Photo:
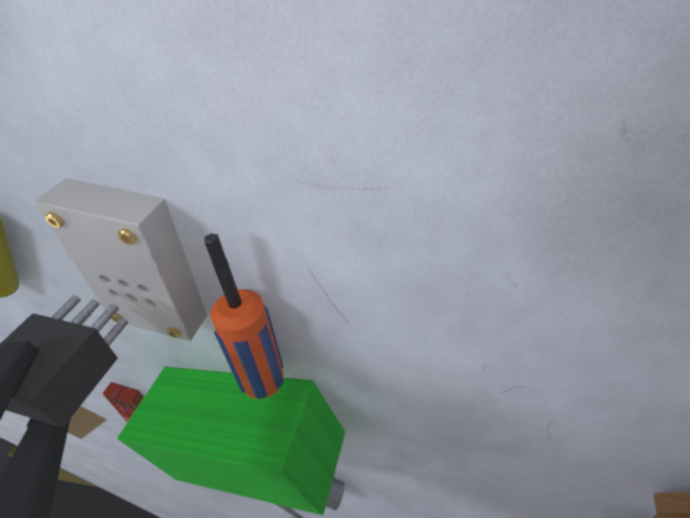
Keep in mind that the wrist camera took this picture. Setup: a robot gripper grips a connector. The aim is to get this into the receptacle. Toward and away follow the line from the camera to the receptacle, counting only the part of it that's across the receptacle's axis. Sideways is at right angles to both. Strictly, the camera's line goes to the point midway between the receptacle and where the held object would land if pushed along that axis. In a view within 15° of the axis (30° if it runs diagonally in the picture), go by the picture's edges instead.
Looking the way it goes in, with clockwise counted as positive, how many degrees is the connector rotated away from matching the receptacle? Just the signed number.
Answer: -4
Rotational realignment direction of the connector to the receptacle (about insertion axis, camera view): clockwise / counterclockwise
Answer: clockwise
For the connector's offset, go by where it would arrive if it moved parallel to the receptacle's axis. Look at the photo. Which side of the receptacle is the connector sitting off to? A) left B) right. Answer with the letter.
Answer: A
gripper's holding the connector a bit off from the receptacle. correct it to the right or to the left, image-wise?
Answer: to the right
